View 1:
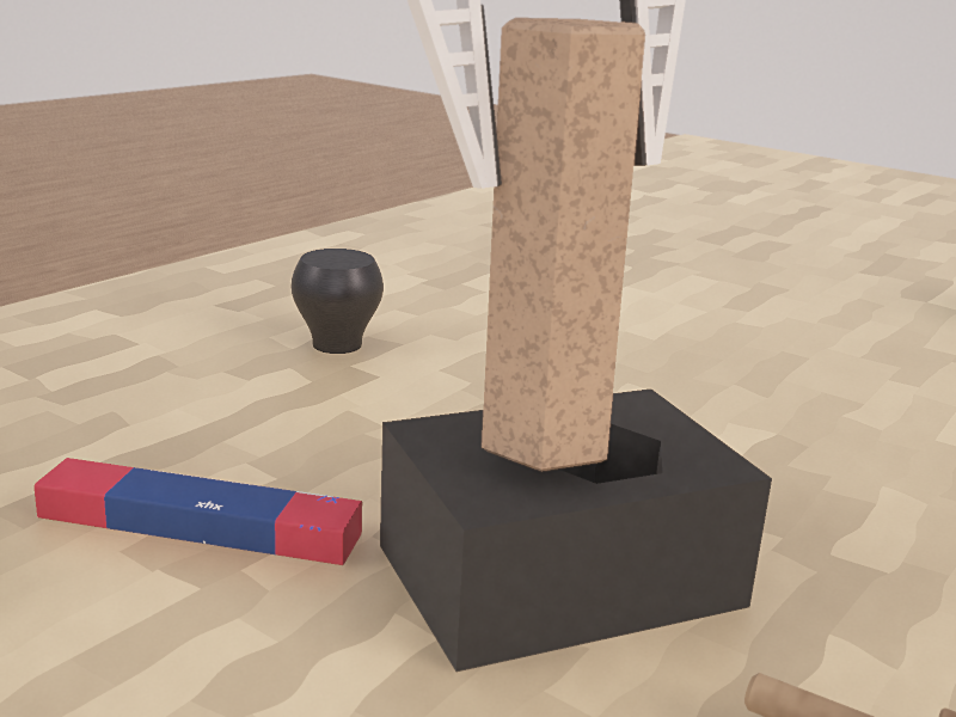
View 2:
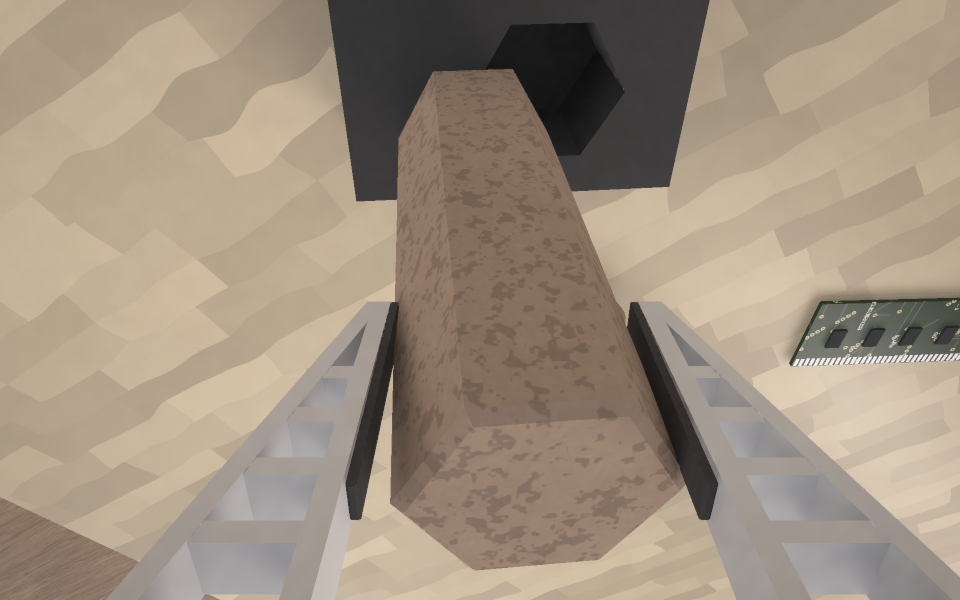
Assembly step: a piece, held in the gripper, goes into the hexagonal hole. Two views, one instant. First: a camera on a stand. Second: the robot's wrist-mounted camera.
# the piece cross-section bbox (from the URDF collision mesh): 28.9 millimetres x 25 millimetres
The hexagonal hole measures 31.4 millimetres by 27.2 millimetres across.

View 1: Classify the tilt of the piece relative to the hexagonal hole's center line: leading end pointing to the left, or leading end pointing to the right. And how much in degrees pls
right, 1 deg
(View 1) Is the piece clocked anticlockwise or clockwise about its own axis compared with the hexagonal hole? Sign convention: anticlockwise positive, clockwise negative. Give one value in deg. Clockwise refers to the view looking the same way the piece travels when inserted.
0
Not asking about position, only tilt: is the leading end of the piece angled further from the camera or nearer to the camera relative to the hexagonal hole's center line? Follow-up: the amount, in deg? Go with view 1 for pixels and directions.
nearer, 1 deg
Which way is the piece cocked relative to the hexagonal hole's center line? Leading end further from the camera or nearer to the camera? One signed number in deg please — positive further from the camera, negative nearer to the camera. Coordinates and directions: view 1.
-1
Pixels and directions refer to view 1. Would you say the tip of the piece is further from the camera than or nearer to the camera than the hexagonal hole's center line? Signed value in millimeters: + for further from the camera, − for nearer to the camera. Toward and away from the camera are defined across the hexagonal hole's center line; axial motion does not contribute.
-12
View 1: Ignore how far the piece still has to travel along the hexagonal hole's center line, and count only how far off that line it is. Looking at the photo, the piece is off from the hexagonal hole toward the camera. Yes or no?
Yes
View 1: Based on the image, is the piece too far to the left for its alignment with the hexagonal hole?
Yes
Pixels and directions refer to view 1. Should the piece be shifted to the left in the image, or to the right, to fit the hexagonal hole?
It should be shifted to the right.
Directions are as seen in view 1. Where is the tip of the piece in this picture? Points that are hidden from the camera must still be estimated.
(546, 443)
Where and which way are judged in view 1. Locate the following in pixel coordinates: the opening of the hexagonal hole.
(598, 449)
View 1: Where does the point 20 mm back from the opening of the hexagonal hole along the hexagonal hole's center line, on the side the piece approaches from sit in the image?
(607, 364)
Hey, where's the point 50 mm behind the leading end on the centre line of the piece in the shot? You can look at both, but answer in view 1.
(562, 203)
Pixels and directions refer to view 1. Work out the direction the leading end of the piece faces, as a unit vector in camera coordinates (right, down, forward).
[-0.04, 0.94, 0.35]
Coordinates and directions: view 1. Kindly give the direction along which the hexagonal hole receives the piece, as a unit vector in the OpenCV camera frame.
[-0.05, 0.93, 0.37]
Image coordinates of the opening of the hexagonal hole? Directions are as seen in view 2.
(547, 94)
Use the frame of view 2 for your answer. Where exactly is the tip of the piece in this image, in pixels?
(473, 132)
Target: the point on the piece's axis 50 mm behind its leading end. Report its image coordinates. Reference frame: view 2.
(503, 288)
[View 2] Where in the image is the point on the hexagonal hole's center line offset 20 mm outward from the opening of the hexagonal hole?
(567, 140)
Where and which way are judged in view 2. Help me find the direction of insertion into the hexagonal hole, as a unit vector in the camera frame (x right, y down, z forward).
[-0.09, -0.64, 0.76]
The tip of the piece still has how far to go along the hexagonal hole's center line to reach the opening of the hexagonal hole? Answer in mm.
6 mm
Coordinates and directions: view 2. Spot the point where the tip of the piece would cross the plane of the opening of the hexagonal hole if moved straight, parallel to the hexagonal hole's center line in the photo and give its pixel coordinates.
(470, 119)
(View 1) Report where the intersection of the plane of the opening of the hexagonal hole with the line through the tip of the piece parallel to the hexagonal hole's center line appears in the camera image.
(543, 469)
